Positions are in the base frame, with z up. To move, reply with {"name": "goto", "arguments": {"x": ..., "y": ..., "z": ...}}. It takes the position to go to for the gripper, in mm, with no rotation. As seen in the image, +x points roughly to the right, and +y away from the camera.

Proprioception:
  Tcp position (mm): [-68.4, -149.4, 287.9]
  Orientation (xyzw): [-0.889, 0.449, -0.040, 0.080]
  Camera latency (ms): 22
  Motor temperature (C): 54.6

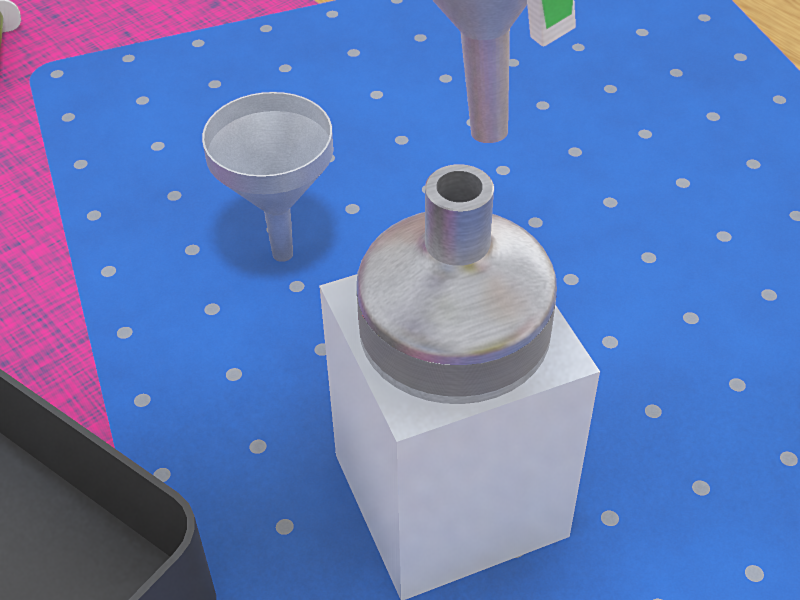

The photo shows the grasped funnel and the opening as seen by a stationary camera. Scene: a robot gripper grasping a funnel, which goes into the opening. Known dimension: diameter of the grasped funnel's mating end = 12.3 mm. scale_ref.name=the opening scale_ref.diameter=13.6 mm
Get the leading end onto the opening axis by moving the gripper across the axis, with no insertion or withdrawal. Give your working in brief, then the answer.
Now at [-68.4, -149.4, 287.9]
Move by [-7.5, 10.4, 0.0]
x: -68.4 - 7.5 = -75.9
y: -149.4 + 10.4 = -139.0
z: 287.9 + 0.0 = 287.9
=> {"name": "goto", "arguments": {"x": -75.9, "y": -139.0, "z": 287.9}}

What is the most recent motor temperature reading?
54.6 C
